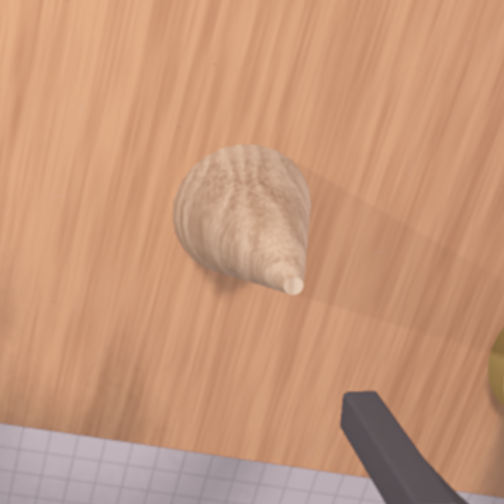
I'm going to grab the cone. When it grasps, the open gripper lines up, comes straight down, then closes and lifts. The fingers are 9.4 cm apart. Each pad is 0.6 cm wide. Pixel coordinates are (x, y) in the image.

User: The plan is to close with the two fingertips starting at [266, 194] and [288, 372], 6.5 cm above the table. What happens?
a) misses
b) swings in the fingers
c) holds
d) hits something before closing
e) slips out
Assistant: c
